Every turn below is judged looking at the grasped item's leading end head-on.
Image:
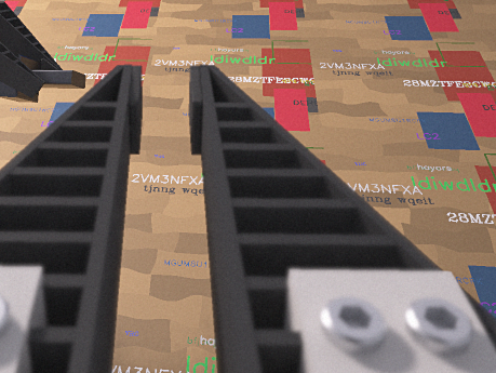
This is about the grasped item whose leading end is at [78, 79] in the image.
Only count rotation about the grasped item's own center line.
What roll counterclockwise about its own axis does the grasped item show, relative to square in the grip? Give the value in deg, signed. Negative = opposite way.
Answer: -19
